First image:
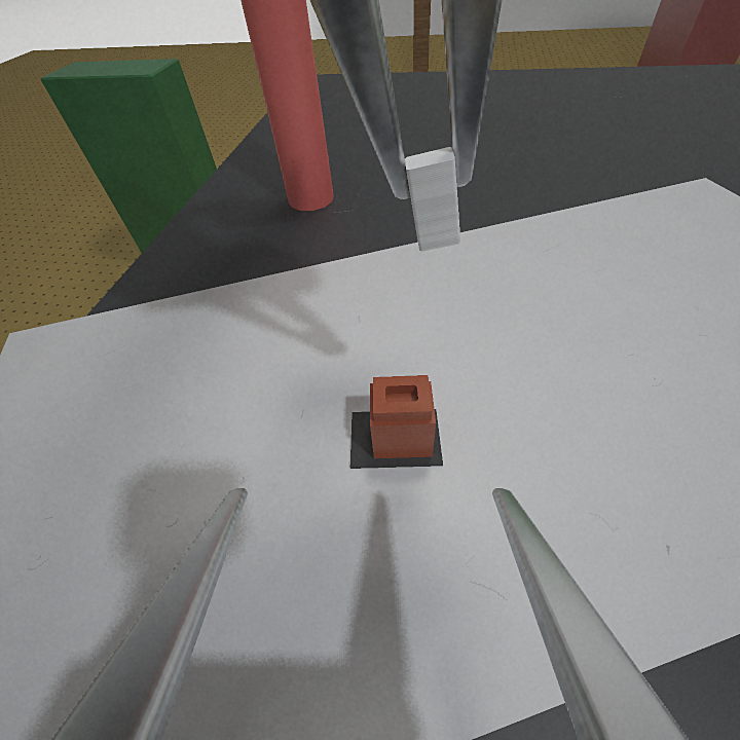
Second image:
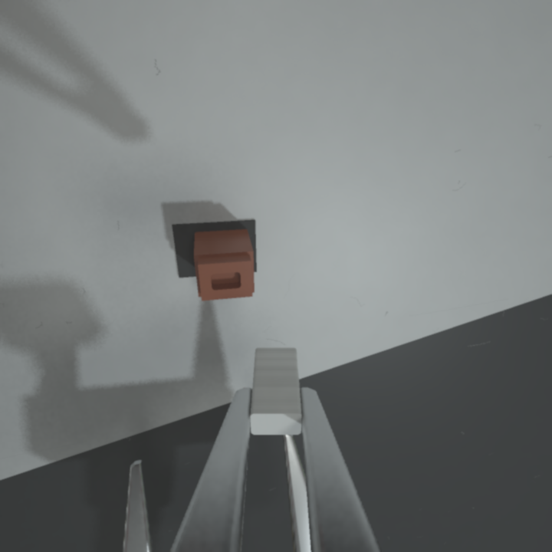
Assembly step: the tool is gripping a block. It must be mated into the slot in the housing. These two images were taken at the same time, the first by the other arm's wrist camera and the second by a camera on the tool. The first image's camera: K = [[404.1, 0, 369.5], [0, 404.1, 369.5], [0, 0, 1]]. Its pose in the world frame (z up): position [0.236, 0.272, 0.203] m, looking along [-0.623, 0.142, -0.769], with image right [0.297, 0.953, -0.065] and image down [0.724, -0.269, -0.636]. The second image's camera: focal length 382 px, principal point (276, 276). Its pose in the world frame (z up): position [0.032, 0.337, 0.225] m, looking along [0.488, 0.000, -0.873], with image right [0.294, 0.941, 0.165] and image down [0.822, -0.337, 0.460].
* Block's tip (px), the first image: (438, 240)
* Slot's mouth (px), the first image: (401, 393)
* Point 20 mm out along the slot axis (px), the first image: (401, 367)
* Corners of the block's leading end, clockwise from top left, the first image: (417, 238), (457, 230), (461, 243), (419, 252)
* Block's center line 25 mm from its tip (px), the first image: (430, 171)
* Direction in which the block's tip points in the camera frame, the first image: [0.23, 0.62, 0.75]
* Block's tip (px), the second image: (275, 357)
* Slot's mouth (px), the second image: (226, 281)
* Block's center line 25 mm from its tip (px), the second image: (276, 413)
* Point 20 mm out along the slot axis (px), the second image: (228, 300)
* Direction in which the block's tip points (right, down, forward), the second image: [0.00, -0.47, 0.88]
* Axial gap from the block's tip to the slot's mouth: 77.0 mm
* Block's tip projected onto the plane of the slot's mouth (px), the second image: (251, 262)
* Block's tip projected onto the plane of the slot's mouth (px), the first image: (428, 376)
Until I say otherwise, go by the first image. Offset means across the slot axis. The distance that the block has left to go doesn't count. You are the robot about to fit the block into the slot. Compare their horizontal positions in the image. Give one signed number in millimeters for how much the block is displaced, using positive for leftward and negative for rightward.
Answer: -13.0 mm
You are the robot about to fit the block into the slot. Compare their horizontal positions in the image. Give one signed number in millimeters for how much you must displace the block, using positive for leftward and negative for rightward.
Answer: +13.0 mm
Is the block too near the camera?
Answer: No
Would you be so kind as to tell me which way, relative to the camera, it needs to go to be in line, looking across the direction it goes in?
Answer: Toward the camera
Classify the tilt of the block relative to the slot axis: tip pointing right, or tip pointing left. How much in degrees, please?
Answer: Right, 9 degrees
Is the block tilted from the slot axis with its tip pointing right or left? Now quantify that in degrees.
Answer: Right, 9 degrees
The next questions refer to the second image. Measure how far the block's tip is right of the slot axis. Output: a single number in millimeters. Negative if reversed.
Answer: +15.1
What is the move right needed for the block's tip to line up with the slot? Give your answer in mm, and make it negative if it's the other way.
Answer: -15.1
